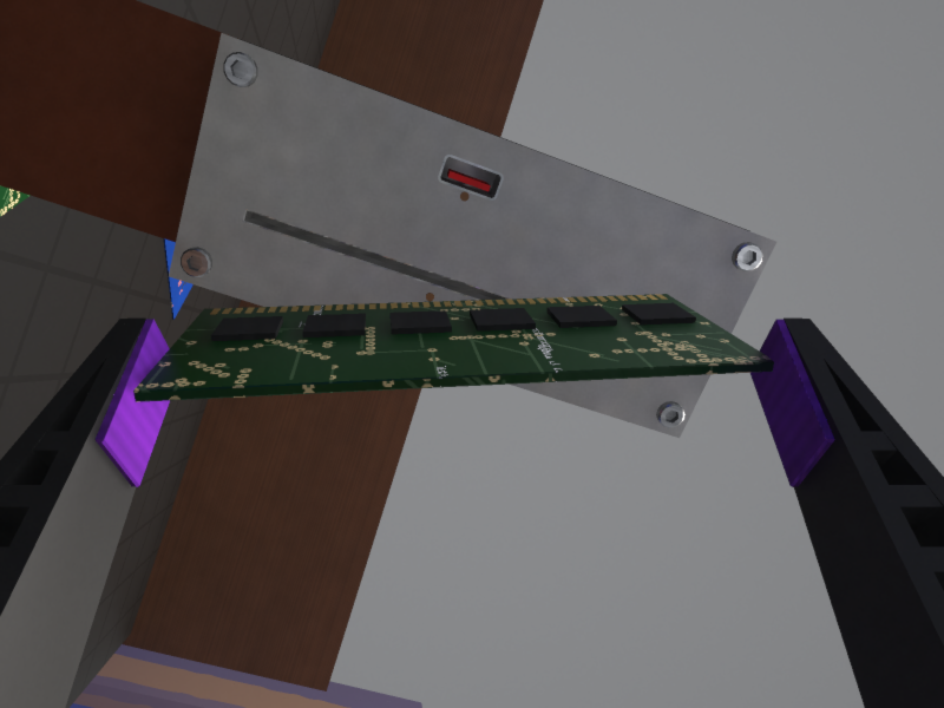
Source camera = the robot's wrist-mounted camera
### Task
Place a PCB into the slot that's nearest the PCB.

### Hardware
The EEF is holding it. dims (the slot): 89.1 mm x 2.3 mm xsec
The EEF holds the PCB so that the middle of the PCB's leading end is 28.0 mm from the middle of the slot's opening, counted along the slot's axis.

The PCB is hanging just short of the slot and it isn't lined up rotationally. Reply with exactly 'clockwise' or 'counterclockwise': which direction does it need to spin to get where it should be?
clockwise
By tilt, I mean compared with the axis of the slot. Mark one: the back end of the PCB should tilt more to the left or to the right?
left
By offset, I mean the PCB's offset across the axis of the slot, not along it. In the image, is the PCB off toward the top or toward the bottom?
Top
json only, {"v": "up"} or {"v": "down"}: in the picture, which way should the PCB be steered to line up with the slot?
{"v": "down"}
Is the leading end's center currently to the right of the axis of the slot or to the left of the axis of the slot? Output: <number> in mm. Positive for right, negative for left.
+1.7
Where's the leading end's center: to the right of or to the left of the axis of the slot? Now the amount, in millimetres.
1.7 mm right
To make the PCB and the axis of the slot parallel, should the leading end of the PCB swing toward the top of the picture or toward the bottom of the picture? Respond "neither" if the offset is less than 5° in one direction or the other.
neither
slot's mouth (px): (435, 279)
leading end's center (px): (445, 304)
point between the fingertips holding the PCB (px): (464, 345)
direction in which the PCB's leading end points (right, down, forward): [-0.13, -0.34, 0.93]
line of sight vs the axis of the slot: 12°
